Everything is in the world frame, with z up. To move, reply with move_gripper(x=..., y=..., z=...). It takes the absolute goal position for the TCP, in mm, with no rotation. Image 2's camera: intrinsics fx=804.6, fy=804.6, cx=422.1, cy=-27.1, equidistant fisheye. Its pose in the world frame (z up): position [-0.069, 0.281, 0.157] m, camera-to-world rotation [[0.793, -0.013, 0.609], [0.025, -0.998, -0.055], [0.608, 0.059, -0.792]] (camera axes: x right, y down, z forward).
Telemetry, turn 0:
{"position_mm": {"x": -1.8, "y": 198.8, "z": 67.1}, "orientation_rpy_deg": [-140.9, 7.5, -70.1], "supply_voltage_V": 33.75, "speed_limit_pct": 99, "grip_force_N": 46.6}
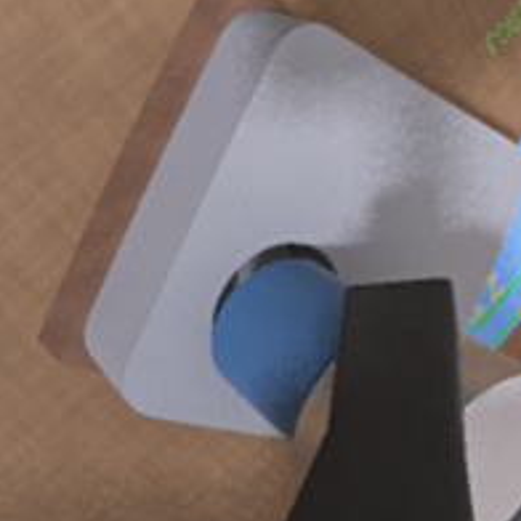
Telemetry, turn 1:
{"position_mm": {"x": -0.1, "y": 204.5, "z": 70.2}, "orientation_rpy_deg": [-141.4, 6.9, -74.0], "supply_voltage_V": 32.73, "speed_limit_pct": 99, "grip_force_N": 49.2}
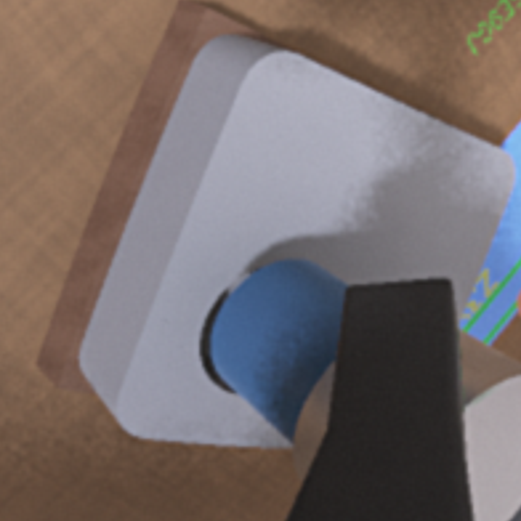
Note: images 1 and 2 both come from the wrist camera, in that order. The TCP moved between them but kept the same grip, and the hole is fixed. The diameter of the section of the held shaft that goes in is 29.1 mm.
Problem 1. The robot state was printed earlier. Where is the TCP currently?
{"x": -0.1, "y": 204.5, "z": 70.2}
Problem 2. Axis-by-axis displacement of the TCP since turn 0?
{"x": 1.7, "y": 5.7, "z": 3.1}
